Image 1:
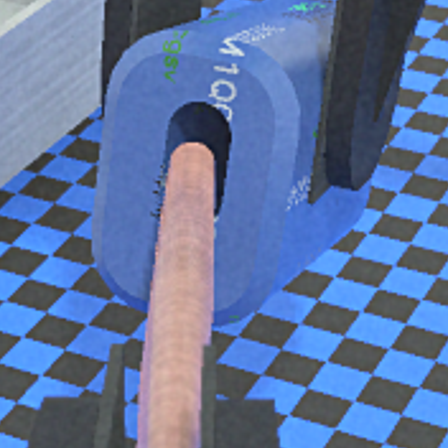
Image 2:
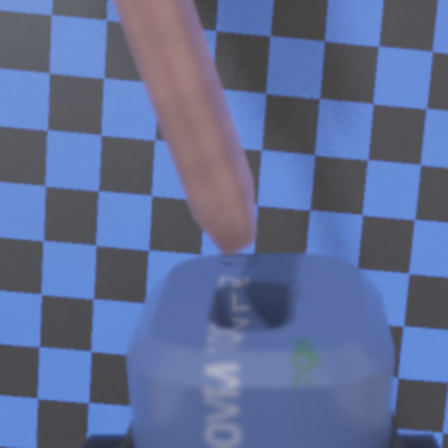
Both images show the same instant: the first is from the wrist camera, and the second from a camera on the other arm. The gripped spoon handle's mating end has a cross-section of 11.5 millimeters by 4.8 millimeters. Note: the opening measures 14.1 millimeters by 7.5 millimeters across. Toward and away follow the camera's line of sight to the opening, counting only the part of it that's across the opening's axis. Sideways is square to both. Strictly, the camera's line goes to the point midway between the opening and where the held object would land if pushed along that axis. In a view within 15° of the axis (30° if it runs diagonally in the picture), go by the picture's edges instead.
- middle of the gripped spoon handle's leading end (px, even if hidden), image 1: [187, 187]
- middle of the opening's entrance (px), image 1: [195, 165]
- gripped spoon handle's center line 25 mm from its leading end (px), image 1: [183, 248]
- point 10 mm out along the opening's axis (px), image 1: [164, 181]
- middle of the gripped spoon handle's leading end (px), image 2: [239, 241]
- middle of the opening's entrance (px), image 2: [253, 304]
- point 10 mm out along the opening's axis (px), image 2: [250, 189]
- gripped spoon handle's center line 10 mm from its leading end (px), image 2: [198, 126]
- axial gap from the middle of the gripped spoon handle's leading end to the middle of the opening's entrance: 0.53 cm
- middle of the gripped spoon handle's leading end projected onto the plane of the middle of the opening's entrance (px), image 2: [240, 300]
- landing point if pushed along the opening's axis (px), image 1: [203, 178]
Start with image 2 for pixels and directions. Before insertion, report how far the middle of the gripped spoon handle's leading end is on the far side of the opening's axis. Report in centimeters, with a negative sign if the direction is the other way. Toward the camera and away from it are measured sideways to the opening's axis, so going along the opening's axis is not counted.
0.13
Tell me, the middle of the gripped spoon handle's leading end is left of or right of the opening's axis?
left
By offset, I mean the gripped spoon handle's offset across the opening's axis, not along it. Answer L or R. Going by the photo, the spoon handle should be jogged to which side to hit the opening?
R
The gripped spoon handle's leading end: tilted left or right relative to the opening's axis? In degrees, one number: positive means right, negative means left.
18
